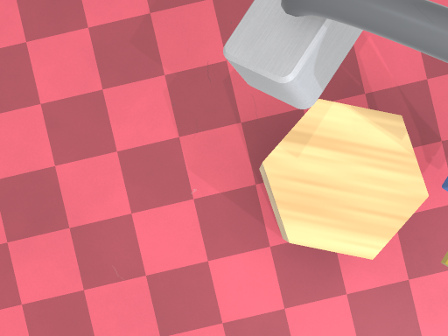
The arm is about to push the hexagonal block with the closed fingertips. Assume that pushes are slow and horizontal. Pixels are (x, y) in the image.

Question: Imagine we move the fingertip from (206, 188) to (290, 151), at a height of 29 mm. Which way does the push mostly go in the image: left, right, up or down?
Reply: right

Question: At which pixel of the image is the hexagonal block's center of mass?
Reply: (338, 181)

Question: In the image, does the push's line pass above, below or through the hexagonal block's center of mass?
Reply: Above it

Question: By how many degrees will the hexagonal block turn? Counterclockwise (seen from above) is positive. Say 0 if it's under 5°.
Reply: -20
